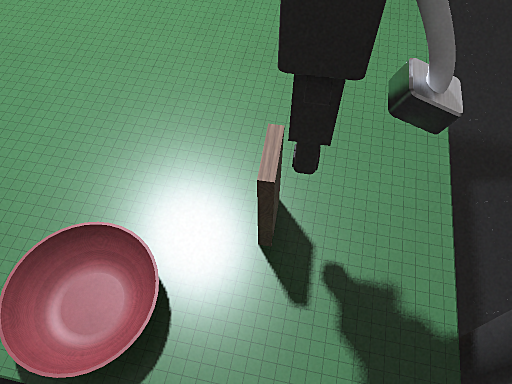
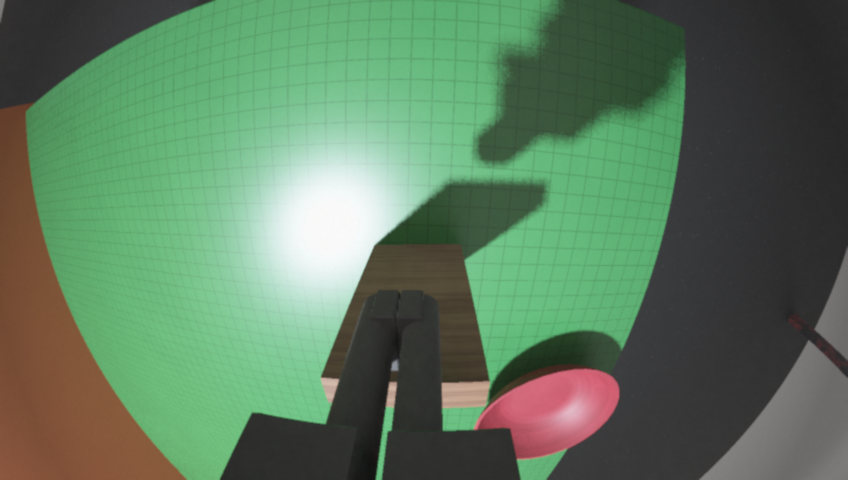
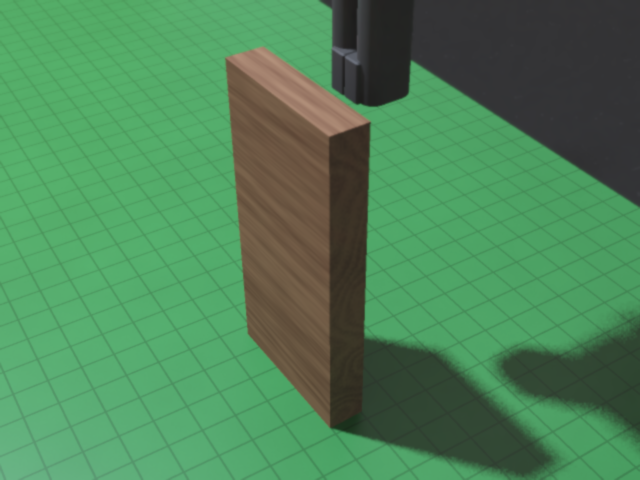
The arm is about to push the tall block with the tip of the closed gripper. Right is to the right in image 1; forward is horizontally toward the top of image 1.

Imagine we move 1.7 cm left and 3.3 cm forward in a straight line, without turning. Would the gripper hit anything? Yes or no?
Yes
